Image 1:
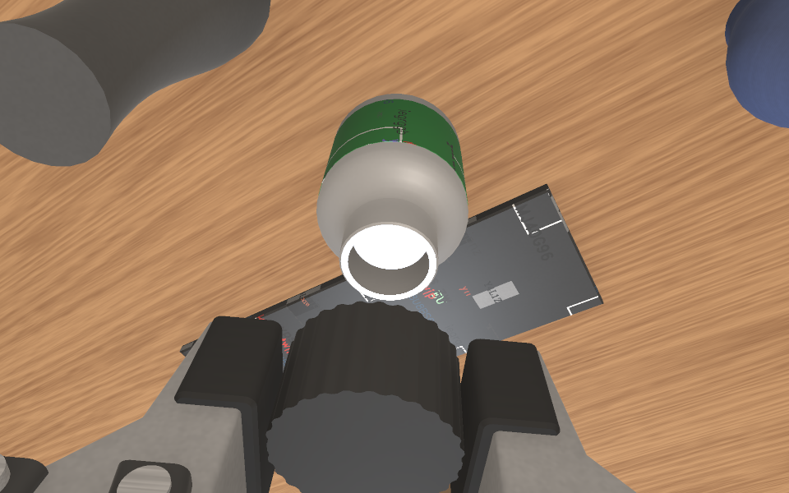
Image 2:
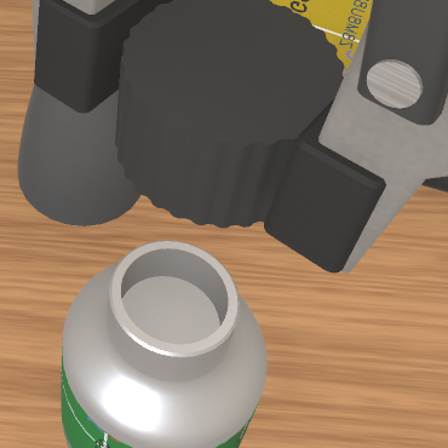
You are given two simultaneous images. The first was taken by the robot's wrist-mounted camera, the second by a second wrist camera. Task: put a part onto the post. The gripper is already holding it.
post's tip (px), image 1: (388, 264)
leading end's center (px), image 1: (373, 365)
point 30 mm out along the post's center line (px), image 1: (380, 378)
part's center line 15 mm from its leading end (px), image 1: (364, 451)
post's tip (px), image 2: (174, 294)
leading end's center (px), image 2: (213, 146)
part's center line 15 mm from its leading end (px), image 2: (229, 66)
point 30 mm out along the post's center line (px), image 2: (198, 181)
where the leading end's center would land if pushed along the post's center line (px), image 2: (185, 269)
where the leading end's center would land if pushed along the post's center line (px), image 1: (384, 244)
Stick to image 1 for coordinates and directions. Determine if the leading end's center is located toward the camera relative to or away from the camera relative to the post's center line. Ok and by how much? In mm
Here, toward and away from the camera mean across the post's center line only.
toward, 4.9 mm
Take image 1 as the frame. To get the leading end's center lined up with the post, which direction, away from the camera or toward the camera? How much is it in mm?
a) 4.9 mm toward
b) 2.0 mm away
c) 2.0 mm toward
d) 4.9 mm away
d
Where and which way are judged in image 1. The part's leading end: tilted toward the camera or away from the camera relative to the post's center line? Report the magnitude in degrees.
0 degrees
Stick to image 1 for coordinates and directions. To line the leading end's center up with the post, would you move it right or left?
right
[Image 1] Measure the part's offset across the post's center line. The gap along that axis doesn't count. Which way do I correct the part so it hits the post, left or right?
right
